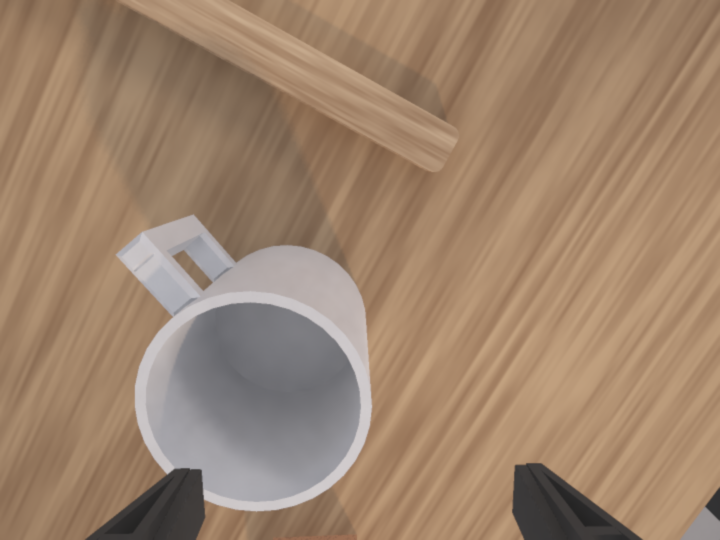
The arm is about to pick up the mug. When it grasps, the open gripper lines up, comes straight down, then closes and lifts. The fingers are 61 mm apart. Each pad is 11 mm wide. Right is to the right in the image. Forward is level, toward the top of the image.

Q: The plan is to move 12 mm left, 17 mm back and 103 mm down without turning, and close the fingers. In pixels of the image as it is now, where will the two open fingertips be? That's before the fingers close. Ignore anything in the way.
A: [248, 371] and [403, 369]

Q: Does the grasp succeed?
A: Yes
